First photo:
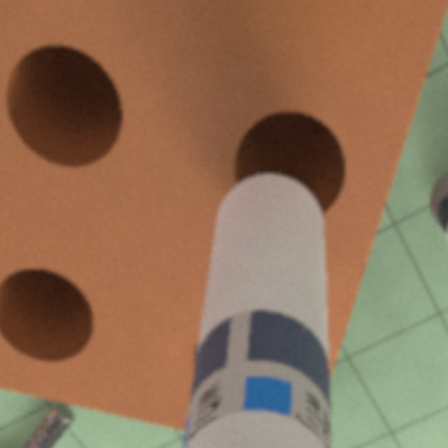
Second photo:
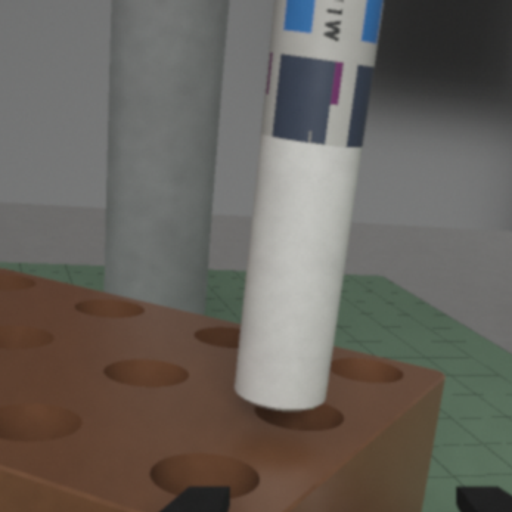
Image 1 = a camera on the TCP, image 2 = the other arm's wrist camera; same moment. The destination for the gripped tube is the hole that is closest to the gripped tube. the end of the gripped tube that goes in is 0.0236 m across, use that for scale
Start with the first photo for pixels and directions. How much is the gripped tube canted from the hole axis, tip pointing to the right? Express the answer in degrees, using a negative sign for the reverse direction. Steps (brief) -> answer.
Tip at (270, 227)
50 mm back along its center line: (264, 336)
If it were straight, that would be at (258, 336)
The difference has a component of 5.8 px to the right
At about 5.4 px/mm, that's 5.8 / 5.4 = 1.1 mm
Its back end leans asin(1.1 / 50) = 1° that way, so its tip points to the left
Final answer: -1
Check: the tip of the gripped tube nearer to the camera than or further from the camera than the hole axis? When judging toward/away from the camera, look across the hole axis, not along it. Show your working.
The first photo: tip at (270, 227), hole at (290, 170)
The second photo: tip at (279, 395), hole at (299, 413)
Let g be the gap along the axis, d the offset away from the first photo's camera, and s the offset to the right in the first photo
s ≈ -3.1 mm
In the first photo it looks 12.0 mm out along the axis: 0.34 g + 0.94 d + 0.02 s = 12.0
In the second photo it looks 4.1 mm out along the axis: 0.93 g - 0.34 d - 0.09 s = 4.1
Solving: g = 7.8 mm, d = 10.0 mm
Final answer: further
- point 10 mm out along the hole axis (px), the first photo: (288, 187)
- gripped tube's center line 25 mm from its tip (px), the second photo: (291, 301)
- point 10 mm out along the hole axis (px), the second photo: (303, 378)
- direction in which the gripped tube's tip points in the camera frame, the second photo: [-0.13, 0.91, 0.39]
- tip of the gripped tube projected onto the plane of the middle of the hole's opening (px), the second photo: (276, 423)
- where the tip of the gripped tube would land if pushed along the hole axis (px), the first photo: (271, 213)
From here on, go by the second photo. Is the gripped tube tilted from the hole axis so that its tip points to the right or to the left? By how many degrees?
1° left
